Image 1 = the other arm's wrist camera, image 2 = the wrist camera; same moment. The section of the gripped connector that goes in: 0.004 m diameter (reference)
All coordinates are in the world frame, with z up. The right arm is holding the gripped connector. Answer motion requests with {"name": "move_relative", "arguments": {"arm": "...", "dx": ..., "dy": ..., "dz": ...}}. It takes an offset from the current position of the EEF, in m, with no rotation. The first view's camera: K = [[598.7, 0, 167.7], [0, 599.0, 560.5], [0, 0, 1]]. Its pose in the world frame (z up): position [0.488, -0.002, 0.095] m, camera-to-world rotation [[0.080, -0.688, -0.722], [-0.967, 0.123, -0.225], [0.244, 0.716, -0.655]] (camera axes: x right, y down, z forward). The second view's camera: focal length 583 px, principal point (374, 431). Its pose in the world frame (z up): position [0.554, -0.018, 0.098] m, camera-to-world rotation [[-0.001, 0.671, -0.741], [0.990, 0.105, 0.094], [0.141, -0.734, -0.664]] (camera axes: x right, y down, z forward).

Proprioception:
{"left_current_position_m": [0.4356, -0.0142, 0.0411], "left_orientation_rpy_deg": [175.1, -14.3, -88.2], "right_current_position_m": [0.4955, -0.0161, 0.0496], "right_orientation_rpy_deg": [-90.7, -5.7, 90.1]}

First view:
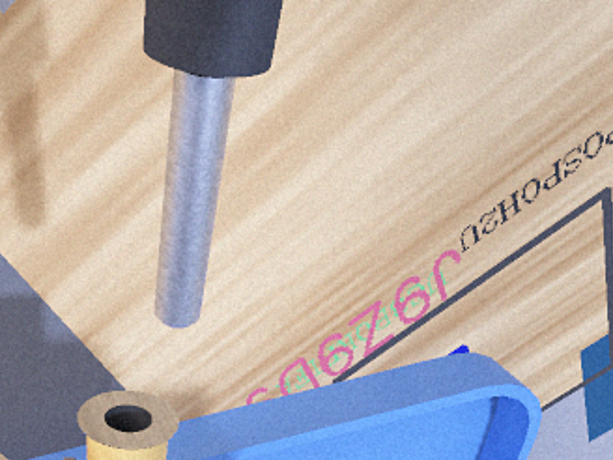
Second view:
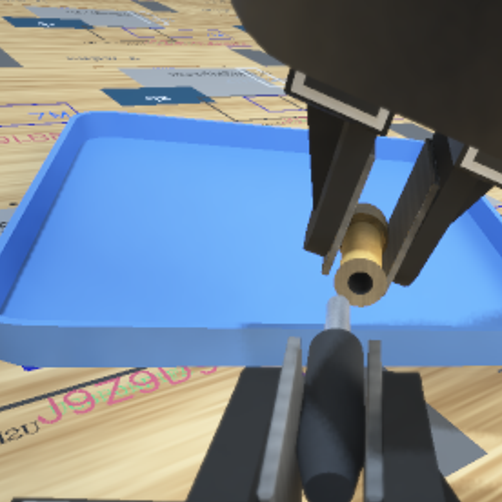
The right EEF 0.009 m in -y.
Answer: {"name": "move_relative", "arguments": {"arm": "right", "dx": 0.0000, "dy": -0.0090, "dz": 0.0000}}

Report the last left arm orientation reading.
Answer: [175.1, -14.3, -88.2]

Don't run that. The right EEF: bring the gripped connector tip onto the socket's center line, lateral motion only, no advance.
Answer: {"name": "move_relative", "arguments": {"arm": "right", "dx": 0.0000, "dy": 0.0037, "dz": -0.0007}}
